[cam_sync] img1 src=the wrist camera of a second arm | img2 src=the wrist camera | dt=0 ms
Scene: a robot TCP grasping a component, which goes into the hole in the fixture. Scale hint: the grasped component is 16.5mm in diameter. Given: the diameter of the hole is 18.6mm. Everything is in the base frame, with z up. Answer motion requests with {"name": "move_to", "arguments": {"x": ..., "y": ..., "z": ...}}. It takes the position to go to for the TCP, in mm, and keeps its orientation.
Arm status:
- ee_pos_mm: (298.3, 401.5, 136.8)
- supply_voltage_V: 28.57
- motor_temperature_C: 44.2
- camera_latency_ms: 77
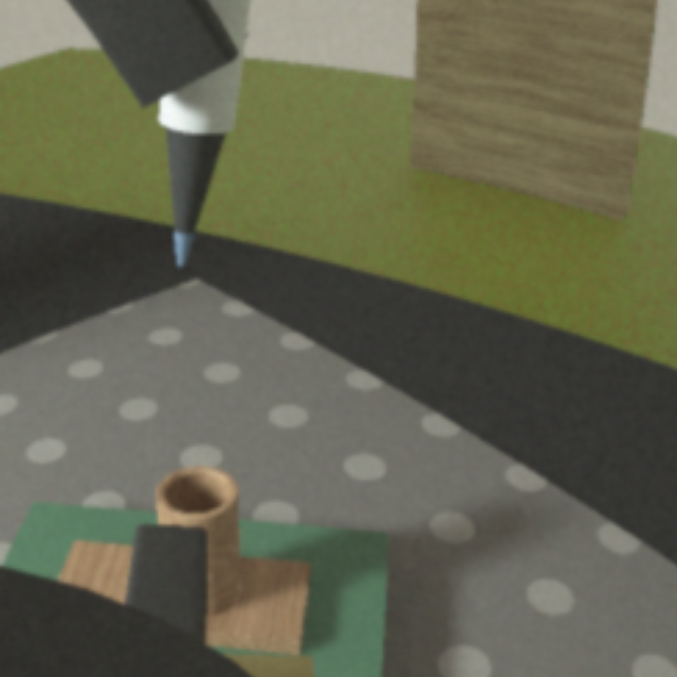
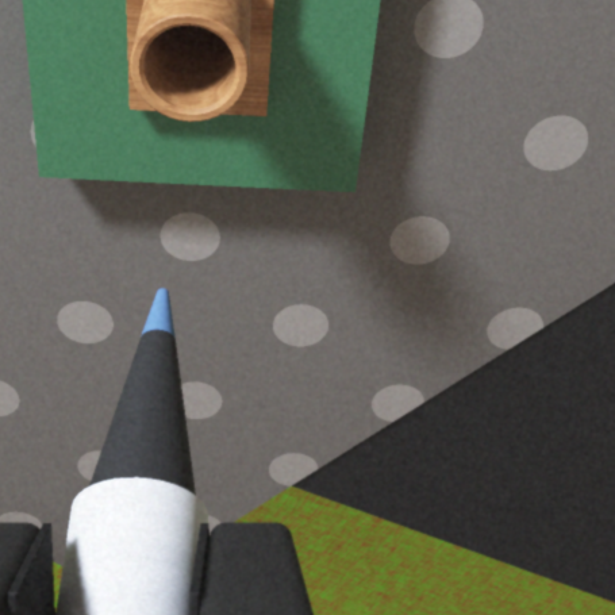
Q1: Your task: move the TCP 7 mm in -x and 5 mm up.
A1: {"name": "move_to", "arguments": {"x": 291.3, "y": 401.5, "z": 141.8}}

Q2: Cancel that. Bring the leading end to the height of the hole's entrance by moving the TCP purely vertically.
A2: {"name": "move_to", "arguments": {"x": 298.3, "y": 401.5, "z": 66.2}}
